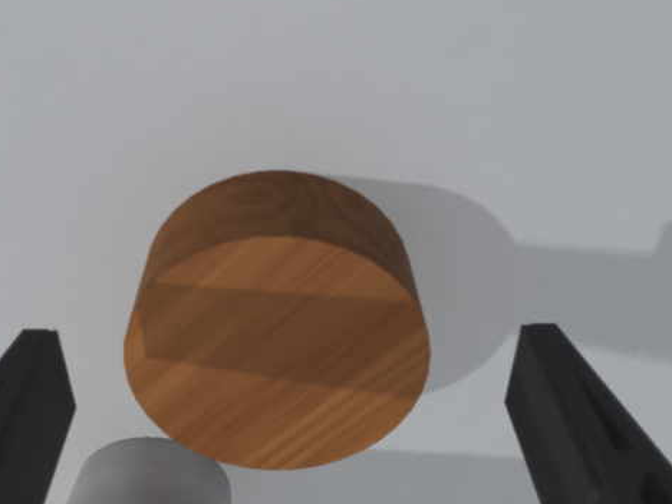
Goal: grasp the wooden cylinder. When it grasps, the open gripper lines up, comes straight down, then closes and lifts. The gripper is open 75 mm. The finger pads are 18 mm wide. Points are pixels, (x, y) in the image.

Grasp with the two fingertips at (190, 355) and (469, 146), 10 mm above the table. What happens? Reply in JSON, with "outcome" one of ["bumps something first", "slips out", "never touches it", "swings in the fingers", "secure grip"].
{"outcome": "bumps something first"}
